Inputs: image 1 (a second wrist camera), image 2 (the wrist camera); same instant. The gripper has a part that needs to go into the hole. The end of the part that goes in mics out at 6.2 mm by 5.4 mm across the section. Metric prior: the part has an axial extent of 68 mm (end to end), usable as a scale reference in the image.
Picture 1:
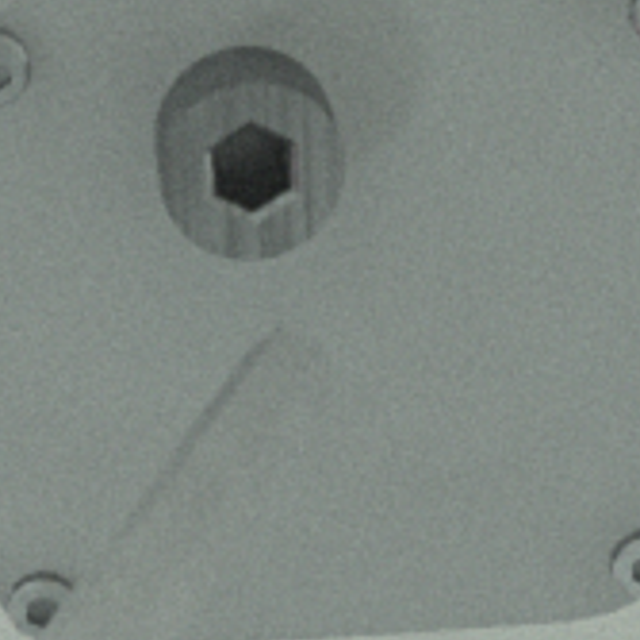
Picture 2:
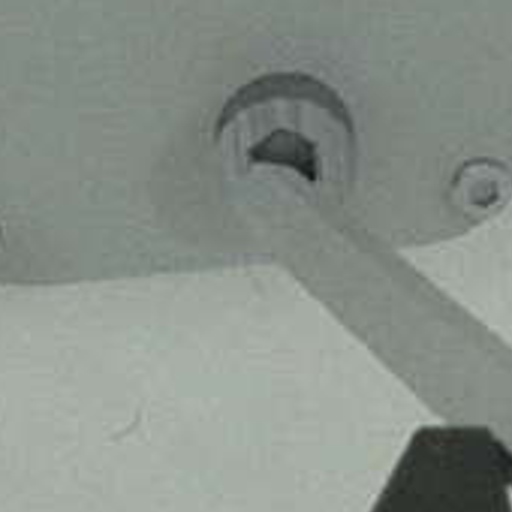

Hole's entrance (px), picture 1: (252, 173)
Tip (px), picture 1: (291, 368)
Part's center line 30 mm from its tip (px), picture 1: (141, 588)
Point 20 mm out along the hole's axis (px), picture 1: (274, 282)
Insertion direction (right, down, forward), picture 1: [0.03, -0.49, 0.87]
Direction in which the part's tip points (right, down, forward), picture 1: [0.39, -0.47, 0.79]
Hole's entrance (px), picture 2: (284, 168)
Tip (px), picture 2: (264, 195)
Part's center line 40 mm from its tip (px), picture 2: (486, 392)
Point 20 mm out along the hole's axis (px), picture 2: (281, 249)
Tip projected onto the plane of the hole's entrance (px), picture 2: (269, 112)
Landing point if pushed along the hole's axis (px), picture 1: (266, 243)
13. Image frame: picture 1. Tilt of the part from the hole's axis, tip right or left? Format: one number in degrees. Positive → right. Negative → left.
+20.6
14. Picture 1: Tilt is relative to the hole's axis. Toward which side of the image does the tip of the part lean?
Right
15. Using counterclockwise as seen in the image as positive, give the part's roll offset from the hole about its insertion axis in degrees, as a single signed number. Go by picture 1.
8.4
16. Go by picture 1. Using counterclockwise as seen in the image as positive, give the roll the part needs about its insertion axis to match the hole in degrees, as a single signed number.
-8.4
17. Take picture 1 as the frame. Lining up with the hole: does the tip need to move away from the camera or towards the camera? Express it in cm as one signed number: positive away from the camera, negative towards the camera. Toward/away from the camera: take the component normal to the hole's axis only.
-0.55
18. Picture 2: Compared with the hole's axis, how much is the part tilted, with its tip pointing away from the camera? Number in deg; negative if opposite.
+2.3
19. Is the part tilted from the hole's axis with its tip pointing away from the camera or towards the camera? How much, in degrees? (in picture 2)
Away, 2.3°
